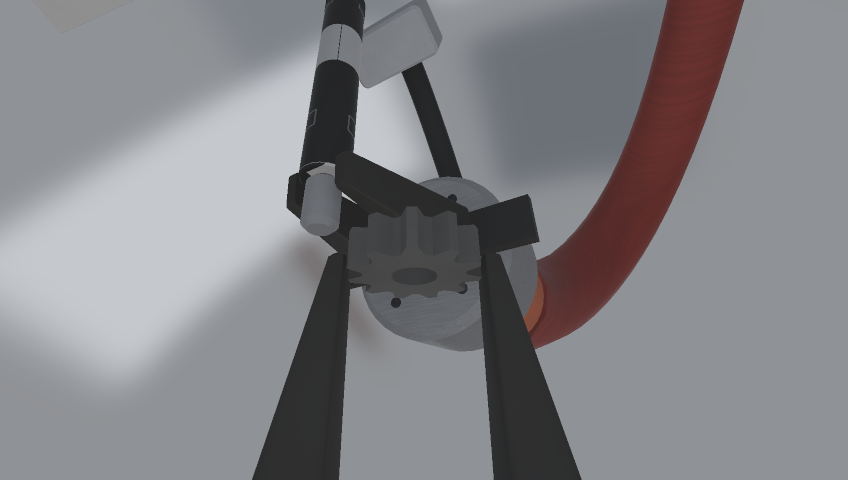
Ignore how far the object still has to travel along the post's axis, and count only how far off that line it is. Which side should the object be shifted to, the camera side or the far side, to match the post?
The far side, 7 mm.

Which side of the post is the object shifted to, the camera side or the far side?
The camera side, 7 mm.

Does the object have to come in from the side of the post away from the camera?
No

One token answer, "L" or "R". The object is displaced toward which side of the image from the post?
R

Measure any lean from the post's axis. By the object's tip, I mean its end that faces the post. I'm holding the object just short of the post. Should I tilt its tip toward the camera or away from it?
Away from the camera.

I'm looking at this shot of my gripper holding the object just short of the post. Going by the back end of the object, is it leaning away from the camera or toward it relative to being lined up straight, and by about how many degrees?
Away from the camera, 2°
